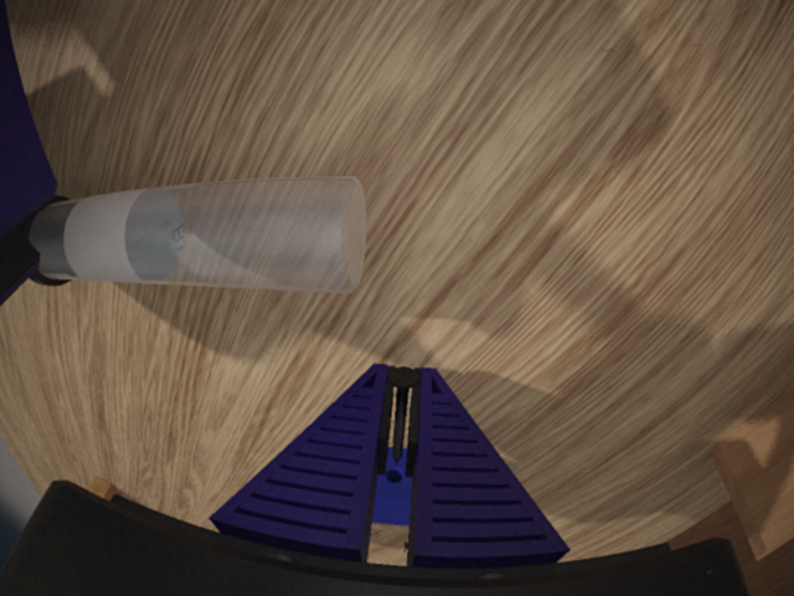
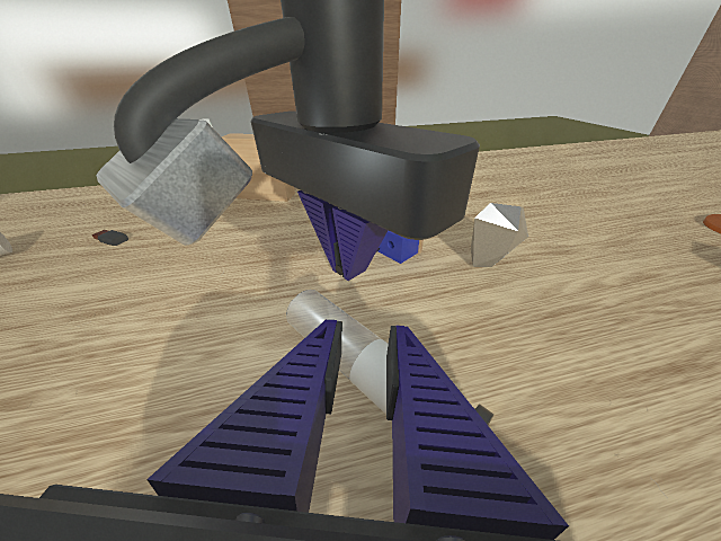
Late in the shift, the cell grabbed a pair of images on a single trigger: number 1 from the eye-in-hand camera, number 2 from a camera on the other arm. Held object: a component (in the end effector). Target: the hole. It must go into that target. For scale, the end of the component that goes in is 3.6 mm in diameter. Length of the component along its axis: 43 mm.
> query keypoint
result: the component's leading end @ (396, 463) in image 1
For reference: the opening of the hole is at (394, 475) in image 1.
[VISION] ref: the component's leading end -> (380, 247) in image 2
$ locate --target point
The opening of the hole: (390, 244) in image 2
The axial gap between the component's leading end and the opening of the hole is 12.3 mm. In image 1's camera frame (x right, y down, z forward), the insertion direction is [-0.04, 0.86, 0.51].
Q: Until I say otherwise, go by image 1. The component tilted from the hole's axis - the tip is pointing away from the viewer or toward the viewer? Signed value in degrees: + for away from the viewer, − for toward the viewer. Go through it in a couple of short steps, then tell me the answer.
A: If it were straight, the component would be seen about 34° from end-on
It's seen about 33° from end-on
Its tail end leans 34 - 33 = 1° toward the viewer, so its tip points away from the viewer
Answer: 1
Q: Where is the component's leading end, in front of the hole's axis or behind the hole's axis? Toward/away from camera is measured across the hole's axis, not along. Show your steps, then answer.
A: Image 1: tip at (396, 463), hole at (394, 475)
Image 2: tip at (380, 247), hole at (390, 244)
Let g be the gap along the axis, d the offset away from image 1's camera, and s the offset to the right in image 1
s ≈ 0.2 mm
In image 1 it looks 4.3 mm out along the axis: 0.53 g + 0.85 d = 4.3
In image 2 it looks 8.3 mm out along the axis: 0.76 g + 0.44 d + 0.48 s = 8.3
Solving: g = 12.3 mm, d = -2.6 mm
Answer: in front
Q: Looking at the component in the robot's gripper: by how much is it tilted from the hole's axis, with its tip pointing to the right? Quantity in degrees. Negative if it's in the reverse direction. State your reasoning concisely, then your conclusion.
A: Tip at (396, 463)
30 mm back along its center line: (401, 407)
If it were straight, that would be at (400, 407)
The difference has a component of 0.8 px to the right
At about 3.43 px/mm, that's 0.8 / 3.43 = 0.2 mm
Its tail end leans asin(0.2 / 30) = 0° that way
Answer: 0
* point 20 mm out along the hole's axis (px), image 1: (397, 444)
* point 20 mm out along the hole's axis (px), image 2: (373, 254)
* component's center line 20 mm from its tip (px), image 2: (361, 257)
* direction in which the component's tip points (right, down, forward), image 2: [0.73, -0.42, 0.53]
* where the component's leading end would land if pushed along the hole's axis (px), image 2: (390, 242)
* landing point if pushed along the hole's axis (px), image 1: (394, 480)
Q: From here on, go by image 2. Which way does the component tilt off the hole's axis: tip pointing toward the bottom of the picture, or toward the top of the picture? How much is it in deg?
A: 0°
